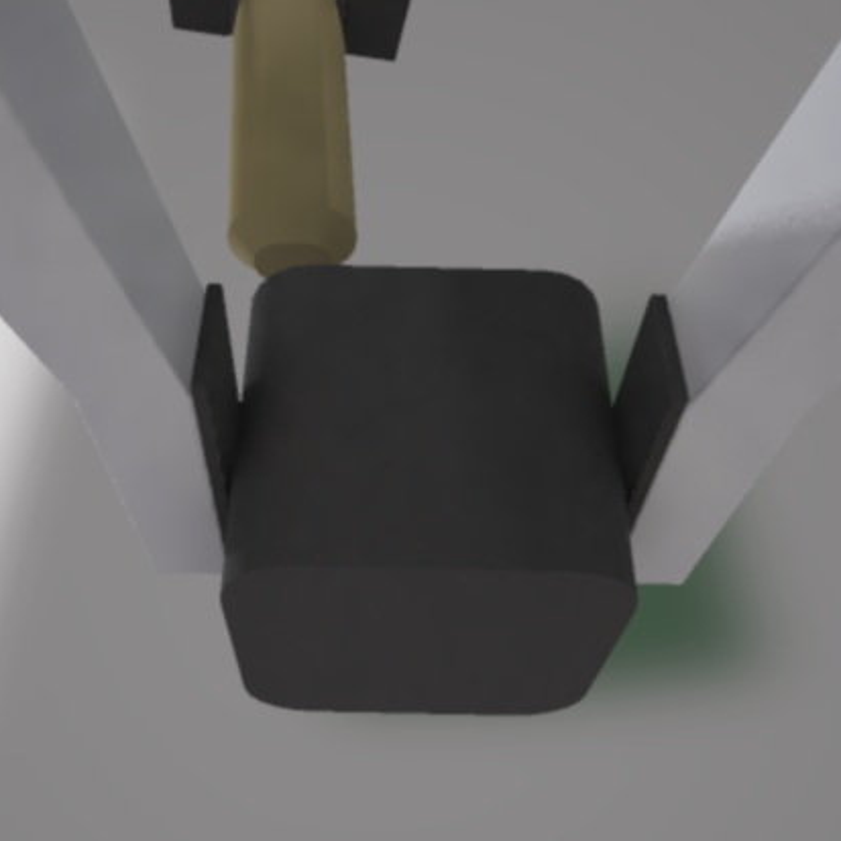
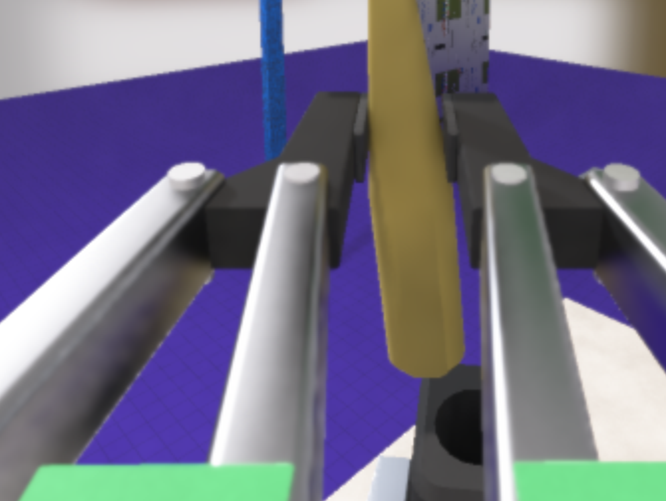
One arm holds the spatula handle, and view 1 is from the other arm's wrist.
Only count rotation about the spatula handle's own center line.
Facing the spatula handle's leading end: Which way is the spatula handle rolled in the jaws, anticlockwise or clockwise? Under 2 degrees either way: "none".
anticlockwise
